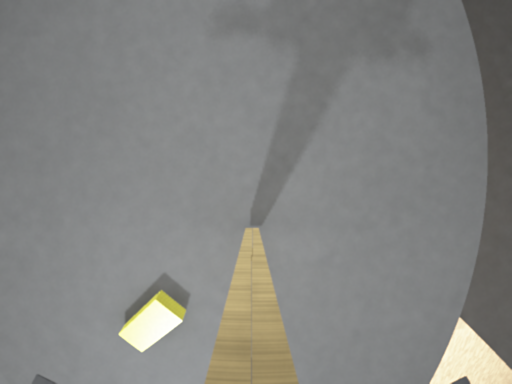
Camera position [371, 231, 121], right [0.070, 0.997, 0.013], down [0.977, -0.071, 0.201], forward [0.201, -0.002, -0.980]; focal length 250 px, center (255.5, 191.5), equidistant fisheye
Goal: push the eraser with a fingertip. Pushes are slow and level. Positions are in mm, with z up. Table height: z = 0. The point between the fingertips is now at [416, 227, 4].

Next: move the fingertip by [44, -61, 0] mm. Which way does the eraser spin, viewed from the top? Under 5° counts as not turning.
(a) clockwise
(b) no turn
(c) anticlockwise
c
